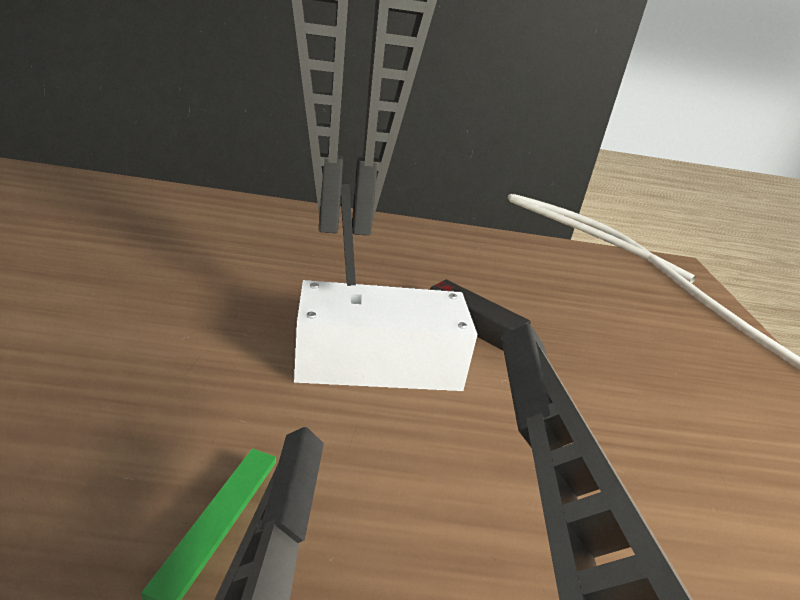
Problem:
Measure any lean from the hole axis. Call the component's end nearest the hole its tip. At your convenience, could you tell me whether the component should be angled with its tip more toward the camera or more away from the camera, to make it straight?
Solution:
Away
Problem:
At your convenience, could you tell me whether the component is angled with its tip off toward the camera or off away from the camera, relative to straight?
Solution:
Toward
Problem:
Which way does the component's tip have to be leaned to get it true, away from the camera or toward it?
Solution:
Away
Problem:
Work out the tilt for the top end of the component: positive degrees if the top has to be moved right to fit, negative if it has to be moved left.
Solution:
+9.4°
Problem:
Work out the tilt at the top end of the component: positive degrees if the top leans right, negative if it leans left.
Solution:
-9.4°
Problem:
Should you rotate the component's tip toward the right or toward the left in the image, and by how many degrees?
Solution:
Toward the left, 9.4°
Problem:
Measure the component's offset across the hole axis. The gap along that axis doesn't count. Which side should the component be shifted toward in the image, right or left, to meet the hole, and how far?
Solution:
Right, 2.9 mm
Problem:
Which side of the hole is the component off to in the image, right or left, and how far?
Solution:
Left, 2.9 mm
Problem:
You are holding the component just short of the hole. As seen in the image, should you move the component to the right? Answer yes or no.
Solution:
Yes
